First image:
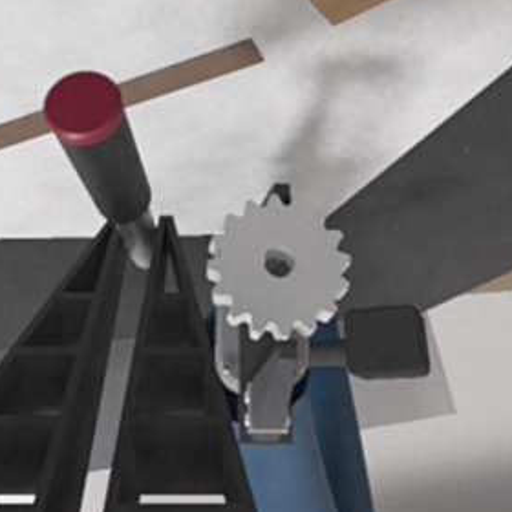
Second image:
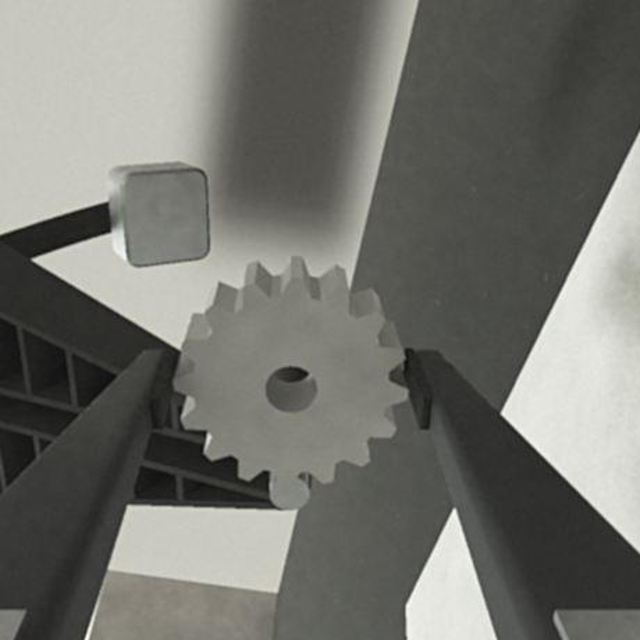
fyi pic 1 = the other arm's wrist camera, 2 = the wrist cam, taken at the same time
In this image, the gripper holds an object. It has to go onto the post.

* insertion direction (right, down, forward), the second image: [0.00, -0.40, 0.92]
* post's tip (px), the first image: (147, 252)
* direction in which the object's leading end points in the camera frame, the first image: [0.04, -0.46, -0.89]
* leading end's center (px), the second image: (291, 360)
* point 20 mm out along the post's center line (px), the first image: (156, 270)
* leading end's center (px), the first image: (279, 261)
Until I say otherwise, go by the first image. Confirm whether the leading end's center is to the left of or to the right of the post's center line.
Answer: right
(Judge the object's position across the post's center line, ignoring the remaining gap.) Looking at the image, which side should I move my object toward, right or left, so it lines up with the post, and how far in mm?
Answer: Left, 37 mm
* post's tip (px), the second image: (289, 493)
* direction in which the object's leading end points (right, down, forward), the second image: [0.00, -0.43, 0.90]
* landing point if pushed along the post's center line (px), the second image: (290, 340)
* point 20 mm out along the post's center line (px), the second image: (289, 548)
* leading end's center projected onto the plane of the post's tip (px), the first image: (281, 251)
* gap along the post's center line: 1.1 cm
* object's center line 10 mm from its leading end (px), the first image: (276, 270)
